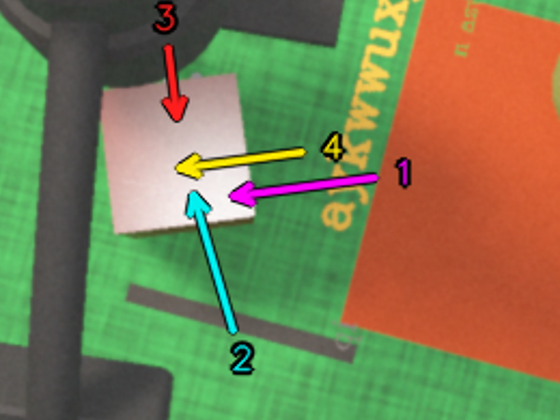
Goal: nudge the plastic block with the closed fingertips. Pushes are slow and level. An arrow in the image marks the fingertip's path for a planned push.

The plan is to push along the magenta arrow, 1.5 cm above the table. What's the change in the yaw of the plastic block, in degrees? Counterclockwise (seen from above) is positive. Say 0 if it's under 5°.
-20

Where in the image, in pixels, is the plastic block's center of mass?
(181, 161)

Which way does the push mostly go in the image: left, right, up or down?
left
